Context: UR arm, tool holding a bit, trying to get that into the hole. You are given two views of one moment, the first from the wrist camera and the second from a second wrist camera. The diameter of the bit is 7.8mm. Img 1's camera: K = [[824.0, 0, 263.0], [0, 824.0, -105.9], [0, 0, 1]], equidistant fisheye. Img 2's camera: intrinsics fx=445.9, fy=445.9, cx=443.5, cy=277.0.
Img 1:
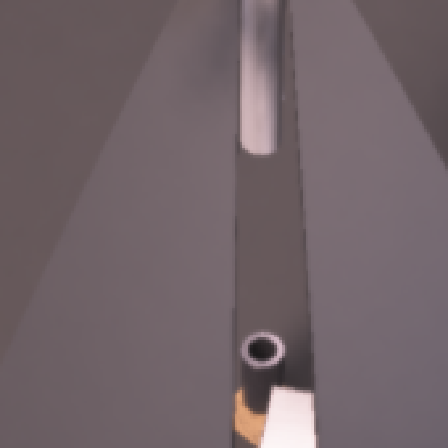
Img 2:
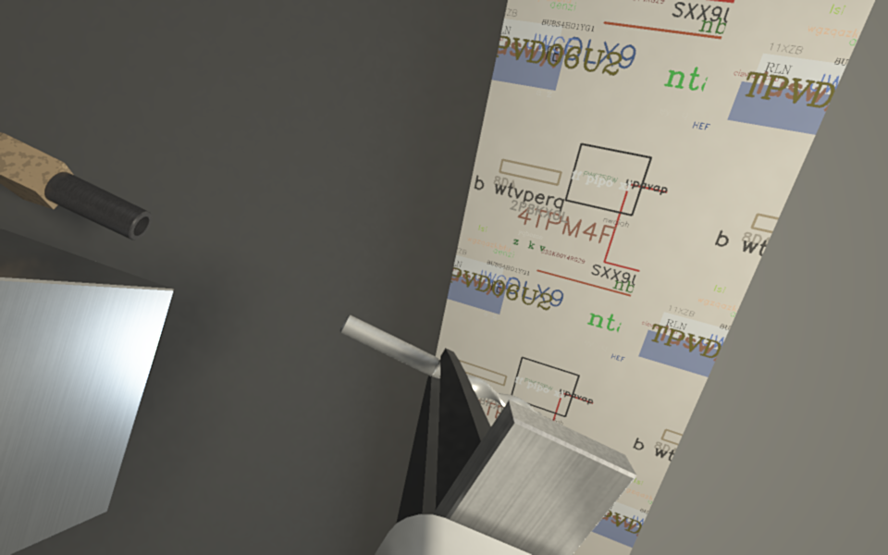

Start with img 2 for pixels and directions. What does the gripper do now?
It's lined up and straight, so guide it straight in.
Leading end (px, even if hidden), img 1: (261, 143)
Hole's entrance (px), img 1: (262, 349)
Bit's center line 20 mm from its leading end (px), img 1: (262, 66)
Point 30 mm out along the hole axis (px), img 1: (262, 288)
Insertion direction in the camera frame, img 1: [0.00, 0.88, 0.47]
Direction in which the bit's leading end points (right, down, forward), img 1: [-0.01, 0.89, 0.46]
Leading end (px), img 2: (343, 323)
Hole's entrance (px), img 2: (141, 226)
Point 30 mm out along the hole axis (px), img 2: (220, 264)
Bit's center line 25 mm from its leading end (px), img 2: (400, 350)
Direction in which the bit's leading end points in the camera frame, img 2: [-0.87, -0.46, -0.17]
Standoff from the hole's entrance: 8.05 cm
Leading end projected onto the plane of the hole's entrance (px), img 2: (141, 226)
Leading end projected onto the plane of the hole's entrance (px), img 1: (262, 349)
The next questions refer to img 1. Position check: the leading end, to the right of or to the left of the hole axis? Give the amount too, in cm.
0.00 cm
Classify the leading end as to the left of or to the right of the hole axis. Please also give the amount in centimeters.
0.00 cm
